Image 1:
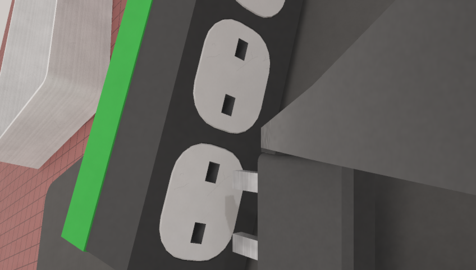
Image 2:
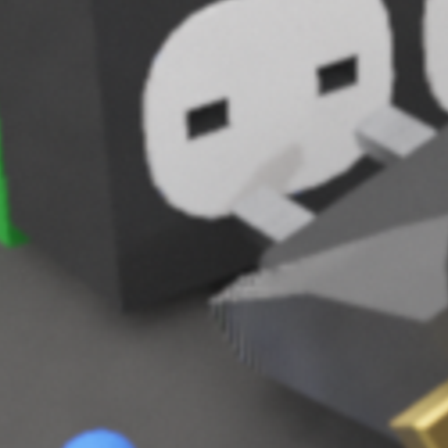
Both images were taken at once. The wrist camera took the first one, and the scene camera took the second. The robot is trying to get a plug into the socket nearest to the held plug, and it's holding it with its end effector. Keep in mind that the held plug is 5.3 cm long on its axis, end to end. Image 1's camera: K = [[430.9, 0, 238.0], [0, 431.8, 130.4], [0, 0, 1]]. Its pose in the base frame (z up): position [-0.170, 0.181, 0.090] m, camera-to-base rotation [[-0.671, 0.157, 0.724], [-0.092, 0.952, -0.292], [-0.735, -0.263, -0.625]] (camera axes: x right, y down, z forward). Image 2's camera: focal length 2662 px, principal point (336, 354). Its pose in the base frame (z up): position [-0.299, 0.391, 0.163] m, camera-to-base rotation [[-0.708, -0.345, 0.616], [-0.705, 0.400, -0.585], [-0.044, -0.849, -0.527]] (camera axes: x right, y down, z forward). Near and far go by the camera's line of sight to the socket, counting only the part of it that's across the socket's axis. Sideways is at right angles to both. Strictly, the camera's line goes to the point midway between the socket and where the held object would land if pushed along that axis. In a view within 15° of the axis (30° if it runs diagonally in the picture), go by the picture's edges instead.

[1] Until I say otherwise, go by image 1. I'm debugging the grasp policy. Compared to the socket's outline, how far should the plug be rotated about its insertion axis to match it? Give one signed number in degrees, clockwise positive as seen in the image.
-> 15.3°

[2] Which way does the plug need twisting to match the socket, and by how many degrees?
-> Clockwise, 15.3°

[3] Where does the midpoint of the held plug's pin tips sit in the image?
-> (236, 210)

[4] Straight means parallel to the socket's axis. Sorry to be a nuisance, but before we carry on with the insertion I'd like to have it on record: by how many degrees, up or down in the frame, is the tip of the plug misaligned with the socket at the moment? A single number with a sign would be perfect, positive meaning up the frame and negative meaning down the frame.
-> -1.6°

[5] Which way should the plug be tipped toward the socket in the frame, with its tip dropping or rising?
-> rising

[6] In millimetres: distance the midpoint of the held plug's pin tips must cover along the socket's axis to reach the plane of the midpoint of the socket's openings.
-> 8.9 mm

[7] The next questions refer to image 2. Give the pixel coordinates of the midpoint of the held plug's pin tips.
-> (309, 165)

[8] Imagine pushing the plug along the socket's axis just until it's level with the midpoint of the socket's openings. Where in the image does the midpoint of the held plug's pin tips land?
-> (275, 142)

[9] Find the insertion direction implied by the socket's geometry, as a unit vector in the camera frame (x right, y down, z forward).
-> [-0.56, -0.42, 0.72]

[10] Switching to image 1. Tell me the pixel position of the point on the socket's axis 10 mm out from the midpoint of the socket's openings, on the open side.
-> (222, 207)

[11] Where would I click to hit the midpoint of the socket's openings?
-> (205, 202)

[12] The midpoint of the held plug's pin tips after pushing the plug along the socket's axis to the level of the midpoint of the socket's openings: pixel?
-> (220, 206)

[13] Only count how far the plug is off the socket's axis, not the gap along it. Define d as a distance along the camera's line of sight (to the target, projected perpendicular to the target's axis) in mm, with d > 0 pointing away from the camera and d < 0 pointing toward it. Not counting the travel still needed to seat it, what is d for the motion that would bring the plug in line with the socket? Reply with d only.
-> -7.3

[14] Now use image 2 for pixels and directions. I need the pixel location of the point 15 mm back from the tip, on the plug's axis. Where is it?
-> (371, 202)

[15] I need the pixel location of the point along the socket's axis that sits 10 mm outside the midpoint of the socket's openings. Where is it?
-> (312, 121)

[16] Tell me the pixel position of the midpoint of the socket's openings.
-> (273, 96)

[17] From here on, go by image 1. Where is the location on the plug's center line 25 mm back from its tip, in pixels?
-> (287, 221)
